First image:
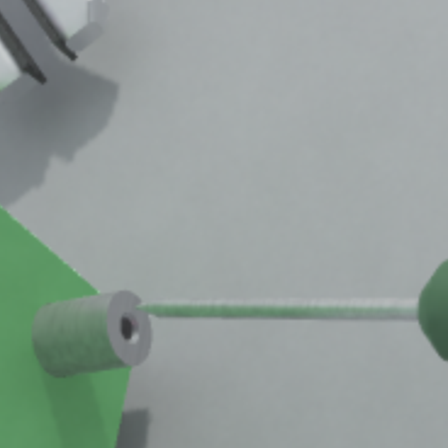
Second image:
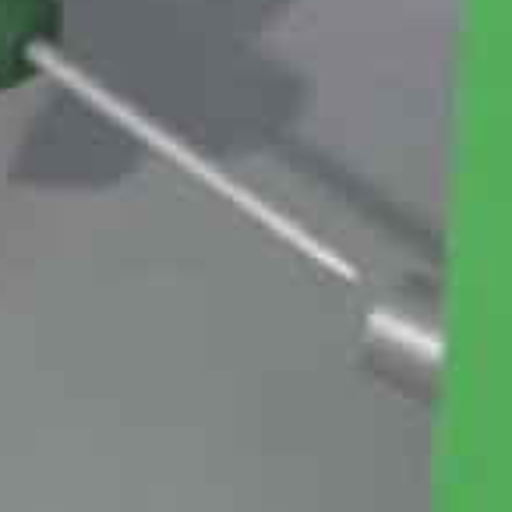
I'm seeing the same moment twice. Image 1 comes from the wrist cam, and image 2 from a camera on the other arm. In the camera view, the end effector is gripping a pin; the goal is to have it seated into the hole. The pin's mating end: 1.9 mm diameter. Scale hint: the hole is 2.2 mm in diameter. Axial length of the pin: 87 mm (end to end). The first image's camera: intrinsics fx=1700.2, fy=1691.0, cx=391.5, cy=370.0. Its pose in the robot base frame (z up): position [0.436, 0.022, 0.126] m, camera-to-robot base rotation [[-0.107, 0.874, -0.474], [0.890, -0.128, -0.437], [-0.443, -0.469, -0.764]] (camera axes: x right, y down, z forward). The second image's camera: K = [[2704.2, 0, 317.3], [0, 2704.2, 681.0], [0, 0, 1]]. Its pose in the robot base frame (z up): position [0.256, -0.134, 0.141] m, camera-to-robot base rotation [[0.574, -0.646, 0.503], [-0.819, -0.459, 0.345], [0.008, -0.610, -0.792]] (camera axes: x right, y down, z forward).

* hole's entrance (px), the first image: (129, 328)
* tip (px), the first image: (135, 307)
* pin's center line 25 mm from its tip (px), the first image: (369, 309)
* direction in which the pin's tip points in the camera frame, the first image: [-0.85, -0.03, 0.52]
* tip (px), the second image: (359, 279)
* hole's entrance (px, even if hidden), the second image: (392, 323)
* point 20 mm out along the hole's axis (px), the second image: (141, 198)
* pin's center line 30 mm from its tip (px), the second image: (44, 55)
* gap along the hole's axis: 2 mm
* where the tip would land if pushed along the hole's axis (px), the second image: (391, 295)
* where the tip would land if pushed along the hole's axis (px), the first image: (113, 311)
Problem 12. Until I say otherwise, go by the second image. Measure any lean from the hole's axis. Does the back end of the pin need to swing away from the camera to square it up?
No
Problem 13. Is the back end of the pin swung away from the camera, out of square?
Yes
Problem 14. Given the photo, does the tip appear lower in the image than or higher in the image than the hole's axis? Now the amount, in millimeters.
higher, 2 mm
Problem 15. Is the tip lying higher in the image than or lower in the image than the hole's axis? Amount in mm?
higher, 2 mm
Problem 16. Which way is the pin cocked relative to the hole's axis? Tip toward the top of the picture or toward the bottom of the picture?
down
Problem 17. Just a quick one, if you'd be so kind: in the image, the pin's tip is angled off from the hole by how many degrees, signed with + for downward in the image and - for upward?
+8.0°
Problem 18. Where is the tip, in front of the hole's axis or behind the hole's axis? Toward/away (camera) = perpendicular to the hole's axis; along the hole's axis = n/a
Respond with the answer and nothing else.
in front
